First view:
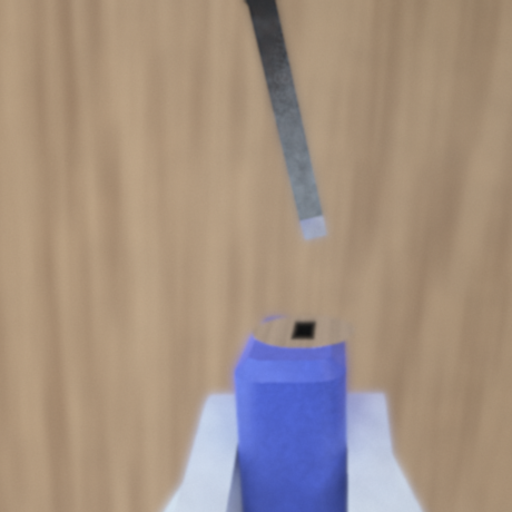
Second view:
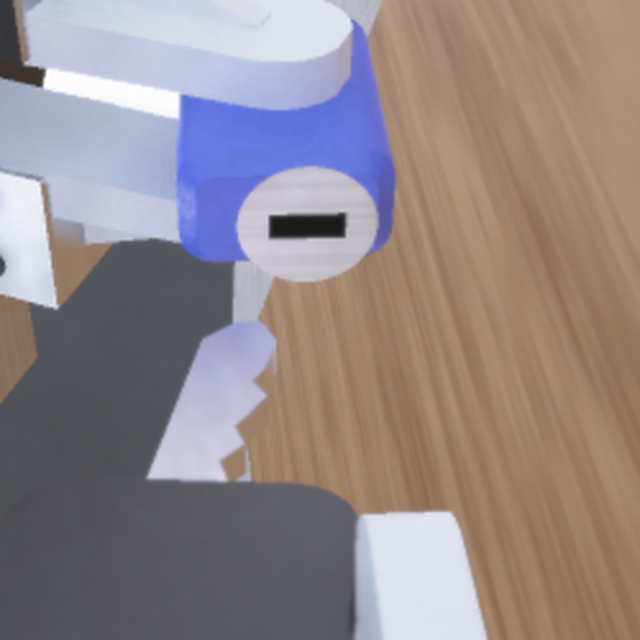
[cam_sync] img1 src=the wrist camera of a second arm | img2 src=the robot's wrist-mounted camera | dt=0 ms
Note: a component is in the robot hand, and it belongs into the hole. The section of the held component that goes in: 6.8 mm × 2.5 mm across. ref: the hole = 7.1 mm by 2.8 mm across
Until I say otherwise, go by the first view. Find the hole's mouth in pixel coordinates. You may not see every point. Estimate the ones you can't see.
(304, 330)

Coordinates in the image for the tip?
(315, 235)

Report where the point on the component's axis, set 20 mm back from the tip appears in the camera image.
(269, 32)

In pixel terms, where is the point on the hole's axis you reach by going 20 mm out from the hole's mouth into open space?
(299, 164)

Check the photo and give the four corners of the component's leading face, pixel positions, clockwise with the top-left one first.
(303, 234), (326, 229), (327, 235), (304, 240)

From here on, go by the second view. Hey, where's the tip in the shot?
(250, 334)

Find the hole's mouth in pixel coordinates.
(307, 226)

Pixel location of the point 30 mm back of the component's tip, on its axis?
(173, 569)

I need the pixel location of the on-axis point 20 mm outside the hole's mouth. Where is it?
(323, 375)

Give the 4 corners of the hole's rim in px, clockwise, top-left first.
(268, 214), (346, 212), (345, 237), (268, 239)

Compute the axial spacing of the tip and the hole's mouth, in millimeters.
12.7 mm

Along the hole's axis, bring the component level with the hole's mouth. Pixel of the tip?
(246, 244)

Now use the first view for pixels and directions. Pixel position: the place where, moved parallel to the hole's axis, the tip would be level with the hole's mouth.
(317, 345)

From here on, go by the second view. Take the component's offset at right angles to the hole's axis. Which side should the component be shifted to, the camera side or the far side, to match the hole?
The camera side, 1.5 mm.

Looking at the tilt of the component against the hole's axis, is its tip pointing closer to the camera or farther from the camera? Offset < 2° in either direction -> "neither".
Farther

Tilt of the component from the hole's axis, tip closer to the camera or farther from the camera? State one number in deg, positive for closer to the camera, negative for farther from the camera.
-12

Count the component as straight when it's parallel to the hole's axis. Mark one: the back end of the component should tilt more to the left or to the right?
right

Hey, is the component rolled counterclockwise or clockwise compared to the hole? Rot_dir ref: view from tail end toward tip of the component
Counterclockwise
